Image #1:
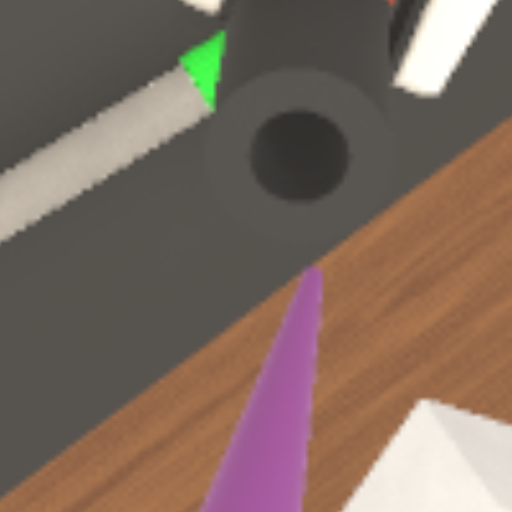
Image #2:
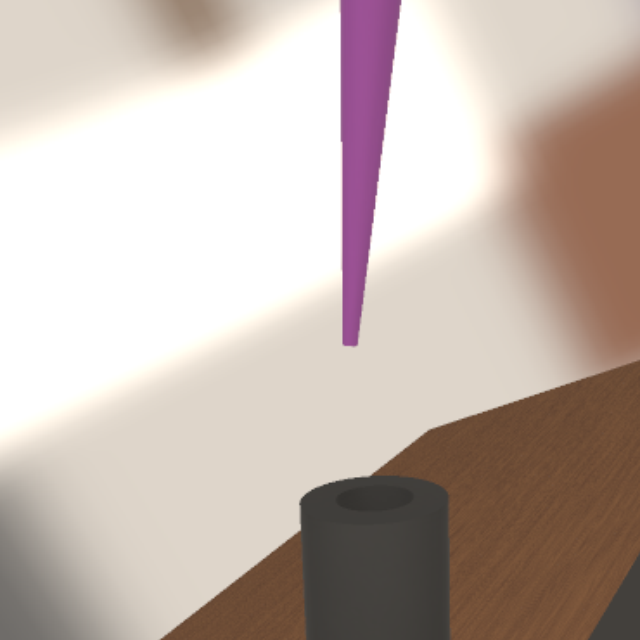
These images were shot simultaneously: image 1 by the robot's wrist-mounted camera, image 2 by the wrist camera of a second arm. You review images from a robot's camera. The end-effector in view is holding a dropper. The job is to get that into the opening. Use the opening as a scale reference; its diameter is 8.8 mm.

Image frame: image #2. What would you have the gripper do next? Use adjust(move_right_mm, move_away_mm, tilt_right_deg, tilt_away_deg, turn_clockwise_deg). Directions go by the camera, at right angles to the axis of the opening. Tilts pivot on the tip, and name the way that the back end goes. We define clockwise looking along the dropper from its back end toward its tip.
adjust(2.3, -2.8, -5, 1, 0)
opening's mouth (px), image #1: [299, 156]
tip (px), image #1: [313, 276]
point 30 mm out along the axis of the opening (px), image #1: [288, 316]
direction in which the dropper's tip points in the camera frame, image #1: [0.09, -0.34, 0.94]
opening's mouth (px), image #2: [375, 497]
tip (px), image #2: [350, 345]
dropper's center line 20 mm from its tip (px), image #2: [361, 160]
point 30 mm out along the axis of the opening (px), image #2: [367, 224]
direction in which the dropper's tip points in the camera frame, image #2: [-0.09, 0.98, 0.16]
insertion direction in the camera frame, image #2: [0.00, 0.99, 0.17]
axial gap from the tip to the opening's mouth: 1.69 cm
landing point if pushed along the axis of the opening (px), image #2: [354, 491]
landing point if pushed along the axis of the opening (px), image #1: [317, 190]
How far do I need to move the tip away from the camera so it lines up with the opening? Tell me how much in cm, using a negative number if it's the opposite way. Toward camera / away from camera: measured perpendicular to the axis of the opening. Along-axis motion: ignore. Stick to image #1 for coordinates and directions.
-0.31
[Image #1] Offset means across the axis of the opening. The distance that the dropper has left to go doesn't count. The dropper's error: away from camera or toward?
Away from the camera.
